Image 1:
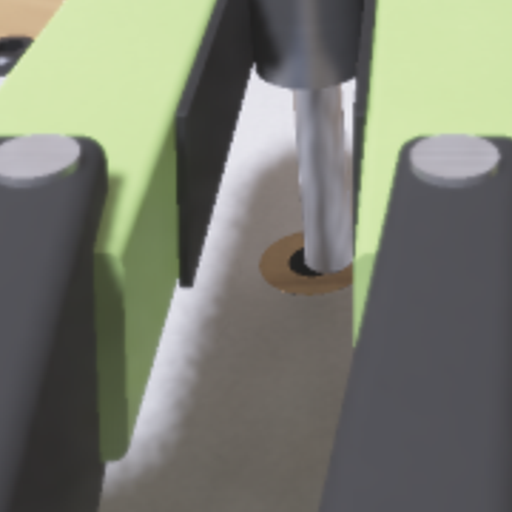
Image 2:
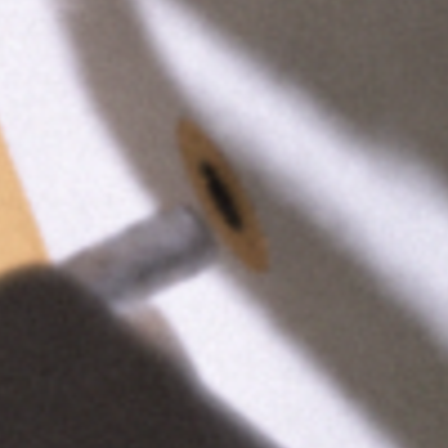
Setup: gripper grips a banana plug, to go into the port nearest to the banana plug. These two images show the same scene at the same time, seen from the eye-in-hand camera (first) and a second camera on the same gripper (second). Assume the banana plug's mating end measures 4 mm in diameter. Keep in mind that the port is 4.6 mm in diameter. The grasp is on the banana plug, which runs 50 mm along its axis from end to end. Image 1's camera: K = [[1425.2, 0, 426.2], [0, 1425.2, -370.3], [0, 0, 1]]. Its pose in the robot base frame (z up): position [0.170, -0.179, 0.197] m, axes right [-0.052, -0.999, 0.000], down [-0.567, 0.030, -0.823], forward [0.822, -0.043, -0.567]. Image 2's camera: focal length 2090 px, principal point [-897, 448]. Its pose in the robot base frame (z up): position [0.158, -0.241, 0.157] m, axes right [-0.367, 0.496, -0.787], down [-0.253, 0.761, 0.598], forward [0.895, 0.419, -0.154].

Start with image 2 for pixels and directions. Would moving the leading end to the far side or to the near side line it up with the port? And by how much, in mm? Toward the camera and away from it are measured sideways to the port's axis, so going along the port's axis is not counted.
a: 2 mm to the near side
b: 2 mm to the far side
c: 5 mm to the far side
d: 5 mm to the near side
c
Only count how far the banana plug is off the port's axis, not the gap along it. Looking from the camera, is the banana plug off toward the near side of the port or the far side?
Near side
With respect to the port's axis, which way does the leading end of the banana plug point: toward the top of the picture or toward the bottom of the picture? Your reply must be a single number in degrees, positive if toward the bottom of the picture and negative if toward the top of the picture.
-2
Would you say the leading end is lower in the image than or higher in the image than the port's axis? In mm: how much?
1 mm lower
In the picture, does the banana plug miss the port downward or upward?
It misses downward in the picture.
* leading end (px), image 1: [330, 264]
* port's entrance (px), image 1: [314, 261]
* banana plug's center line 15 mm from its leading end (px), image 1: [317, 95]
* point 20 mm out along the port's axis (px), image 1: [306, 41]
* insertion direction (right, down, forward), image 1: [0.02, 0.99, 0.15]
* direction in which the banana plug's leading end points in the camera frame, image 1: [0.06, 0.98, 0.17]
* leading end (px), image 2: [203, 230]
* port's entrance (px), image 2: [221, 196]
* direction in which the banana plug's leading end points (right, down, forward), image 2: [0.85, -0.46, -0.25]
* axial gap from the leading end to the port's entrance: 3 mm
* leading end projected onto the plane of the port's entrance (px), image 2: [254, 207]
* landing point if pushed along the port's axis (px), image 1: [331, 293]
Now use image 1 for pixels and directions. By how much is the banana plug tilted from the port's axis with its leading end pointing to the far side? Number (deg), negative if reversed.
1
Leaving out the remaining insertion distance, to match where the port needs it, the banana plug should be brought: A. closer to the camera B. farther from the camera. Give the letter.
B
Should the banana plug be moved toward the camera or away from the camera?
away from the camera
